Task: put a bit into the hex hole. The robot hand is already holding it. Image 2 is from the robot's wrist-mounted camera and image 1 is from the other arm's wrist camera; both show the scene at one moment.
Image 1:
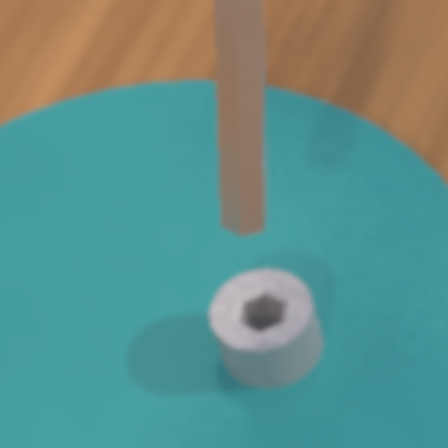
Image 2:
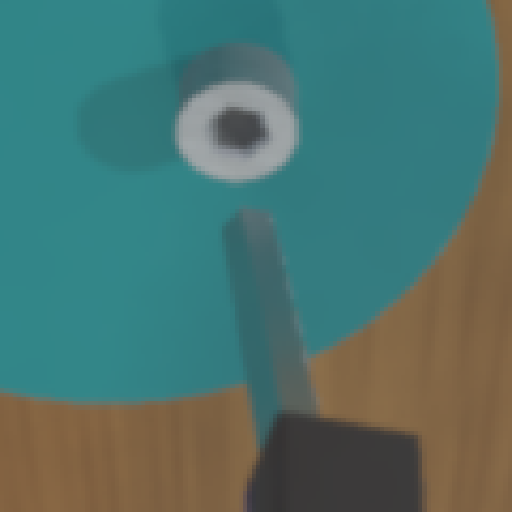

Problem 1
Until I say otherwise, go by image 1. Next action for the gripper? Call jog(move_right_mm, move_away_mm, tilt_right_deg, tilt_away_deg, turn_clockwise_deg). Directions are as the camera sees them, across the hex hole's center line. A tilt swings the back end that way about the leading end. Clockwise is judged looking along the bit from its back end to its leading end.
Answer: jog(-1.3, 0.8, -13, -10, 0)
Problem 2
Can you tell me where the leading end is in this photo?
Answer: (244, 223)
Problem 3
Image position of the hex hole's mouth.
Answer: (261, 309)
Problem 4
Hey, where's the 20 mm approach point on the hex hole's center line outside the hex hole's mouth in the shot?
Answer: (232, 219)
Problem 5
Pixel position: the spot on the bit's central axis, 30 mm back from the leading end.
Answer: (240, 34)
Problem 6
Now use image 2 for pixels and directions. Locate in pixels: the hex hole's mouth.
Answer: (237, 132)
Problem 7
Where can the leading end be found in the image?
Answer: (249, 231)
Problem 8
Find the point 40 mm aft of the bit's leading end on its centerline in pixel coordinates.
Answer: (285, 407)
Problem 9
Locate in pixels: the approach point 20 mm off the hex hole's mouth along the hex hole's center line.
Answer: (235, 235)
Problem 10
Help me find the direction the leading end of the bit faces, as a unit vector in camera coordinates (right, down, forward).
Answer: [-0.18, -0.54, 0.82]
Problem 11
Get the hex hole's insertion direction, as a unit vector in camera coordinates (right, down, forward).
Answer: [-0.08, -0.75, 0.66]
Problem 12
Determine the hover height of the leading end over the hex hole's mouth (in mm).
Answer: 19.4 mm
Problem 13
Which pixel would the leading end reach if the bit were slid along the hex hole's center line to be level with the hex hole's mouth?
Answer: (249, 132)
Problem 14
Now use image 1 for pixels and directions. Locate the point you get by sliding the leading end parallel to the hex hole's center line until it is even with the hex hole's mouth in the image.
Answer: (271, 311)
